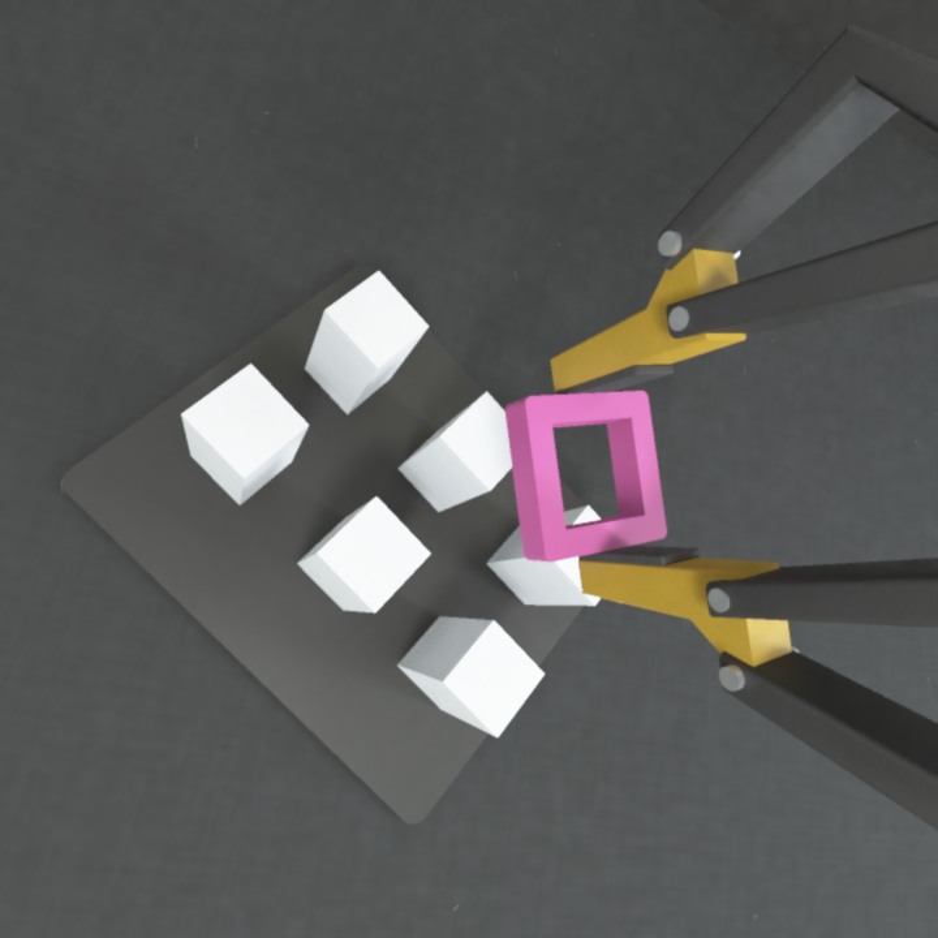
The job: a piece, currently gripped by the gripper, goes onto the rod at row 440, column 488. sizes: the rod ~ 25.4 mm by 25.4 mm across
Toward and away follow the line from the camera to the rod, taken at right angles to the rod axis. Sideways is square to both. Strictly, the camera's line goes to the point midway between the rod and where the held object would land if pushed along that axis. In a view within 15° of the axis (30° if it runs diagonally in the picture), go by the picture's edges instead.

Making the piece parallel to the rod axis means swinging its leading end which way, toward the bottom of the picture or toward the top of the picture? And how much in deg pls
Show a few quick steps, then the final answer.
Leading end at (576,474)
10 mm back along its center line: (600,471)
If it were straight, that would be at (597,466)
The difference has a component of 5.5 px toward the bottom of the picture
At about 3.91 px/mm, that's 5.5 / 3.91 = 1.4 mm
Its tail end leans asin(1.4 / 10) = 8° that way, so its leading end points toward the top of the picture
Answer: down, 8°
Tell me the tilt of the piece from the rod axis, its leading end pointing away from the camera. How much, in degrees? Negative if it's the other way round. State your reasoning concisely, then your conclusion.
If it were straight, the piece would be seen about 35° from end-on
It's seen about 38° from end-on
Its tail end leans 38 - 35 = 3° further from the camera, so its leading end points nearer to the camera
Answer: -3
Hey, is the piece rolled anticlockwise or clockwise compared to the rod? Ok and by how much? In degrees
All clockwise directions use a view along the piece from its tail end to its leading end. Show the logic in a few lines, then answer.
Across its leading end, its midline runs from (566,400) to (586,548)
Matched to the rod, that would run from (532,416) to (617,528)
So it's rolled about 35° clockwise
Answer: clockwise, 35°
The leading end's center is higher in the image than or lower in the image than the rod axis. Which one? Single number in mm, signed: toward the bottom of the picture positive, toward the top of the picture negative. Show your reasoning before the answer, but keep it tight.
Leading end at (576,474), rod at (488,440)
Gap along the axis ≈ 48.4 mm
Pushed straight on, it lands at (500,501)
Its miss has a component of 60.5 px toward the bottom of the picture
Scale that way ≈ 2.87 px/mm
Offset = 60.5 / 2.87 = 21.1 mm
Answer: 21.1
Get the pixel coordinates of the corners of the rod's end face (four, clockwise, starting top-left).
(440,436), (486,391), (533,444), (489,490)
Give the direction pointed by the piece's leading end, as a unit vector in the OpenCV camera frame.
[-0.46, 0.09, 0.88]
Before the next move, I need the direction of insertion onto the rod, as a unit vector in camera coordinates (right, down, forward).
[-0.38, 0.20, 0.90]
